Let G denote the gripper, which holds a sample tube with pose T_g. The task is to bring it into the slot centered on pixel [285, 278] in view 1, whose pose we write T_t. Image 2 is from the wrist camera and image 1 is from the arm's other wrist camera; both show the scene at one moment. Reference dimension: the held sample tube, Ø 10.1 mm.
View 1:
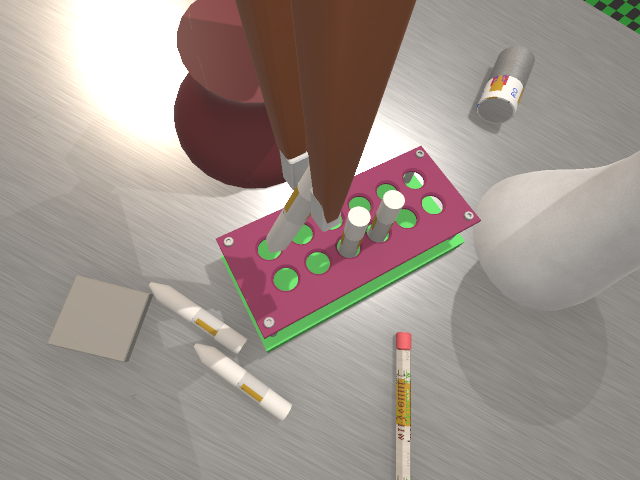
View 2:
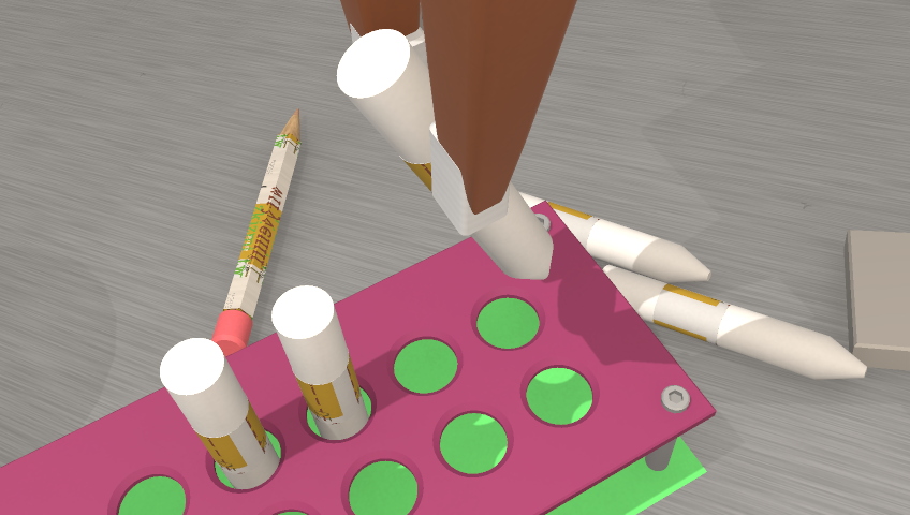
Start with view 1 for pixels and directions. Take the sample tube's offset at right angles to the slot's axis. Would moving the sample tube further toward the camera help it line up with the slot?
Yes

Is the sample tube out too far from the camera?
Yes

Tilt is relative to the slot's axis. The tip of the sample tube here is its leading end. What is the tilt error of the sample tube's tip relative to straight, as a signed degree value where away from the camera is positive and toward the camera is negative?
-4°

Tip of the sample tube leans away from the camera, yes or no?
No

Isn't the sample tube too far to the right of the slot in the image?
No

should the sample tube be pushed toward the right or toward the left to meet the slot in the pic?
toward the right

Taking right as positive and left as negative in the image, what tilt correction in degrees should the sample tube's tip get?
22°

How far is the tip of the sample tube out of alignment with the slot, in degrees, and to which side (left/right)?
22 degrees, left

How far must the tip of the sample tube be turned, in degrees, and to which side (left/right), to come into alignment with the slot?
22 degrees, right
